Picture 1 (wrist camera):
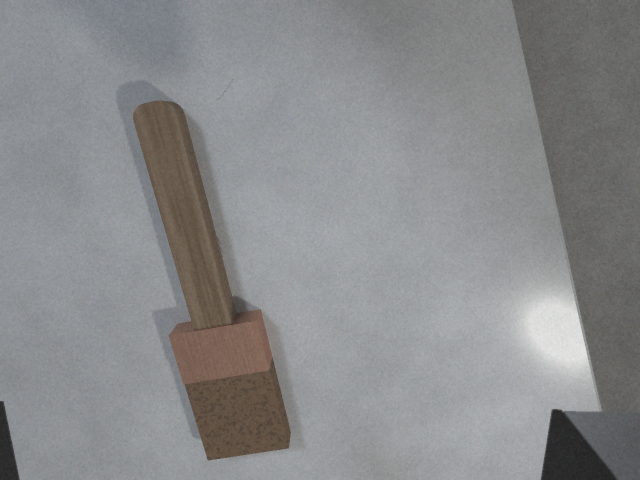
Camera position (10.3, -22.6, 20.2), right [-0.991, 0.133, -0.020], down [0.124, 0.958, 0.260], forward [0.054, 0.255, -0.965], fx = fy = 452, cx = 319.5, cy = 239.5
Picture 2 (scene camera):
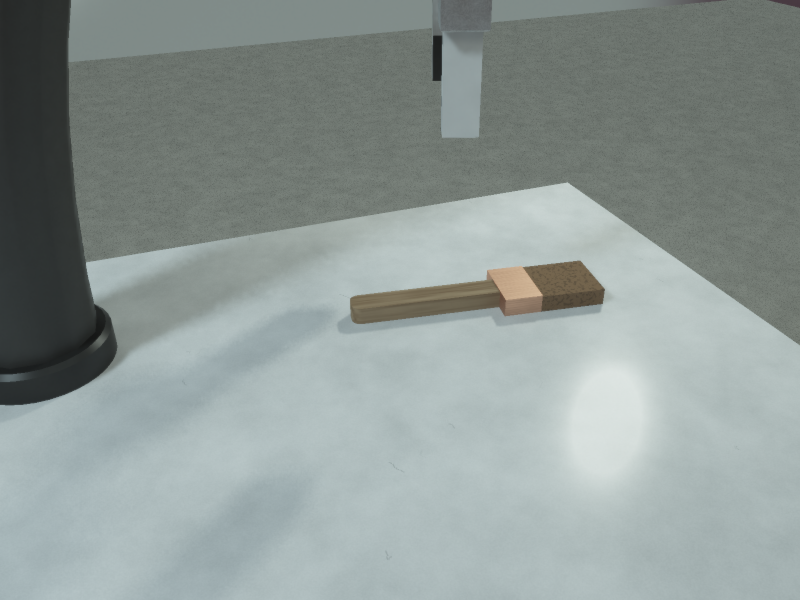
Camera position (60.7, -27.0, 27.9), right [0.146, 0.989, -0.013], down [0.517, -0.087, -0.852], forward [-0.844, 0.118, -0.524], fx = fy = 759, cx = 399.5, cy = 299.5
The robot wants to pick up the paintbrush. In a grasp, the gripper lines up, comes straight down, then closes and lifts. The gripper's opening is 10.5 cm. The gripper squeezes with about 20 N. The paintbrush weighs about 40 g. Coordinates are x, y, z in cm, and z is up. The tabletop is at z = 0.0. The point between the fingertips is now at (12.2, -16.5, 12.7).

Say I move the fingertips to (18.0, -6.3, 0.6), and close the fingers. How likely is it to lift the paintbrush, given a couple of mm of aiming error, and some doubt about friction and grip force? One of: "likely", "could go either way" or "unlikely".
could go either way

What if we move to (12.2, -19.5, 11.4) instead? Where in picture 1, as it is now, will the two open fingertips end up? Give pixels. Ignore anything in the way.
(12, 283) and (513, 288)
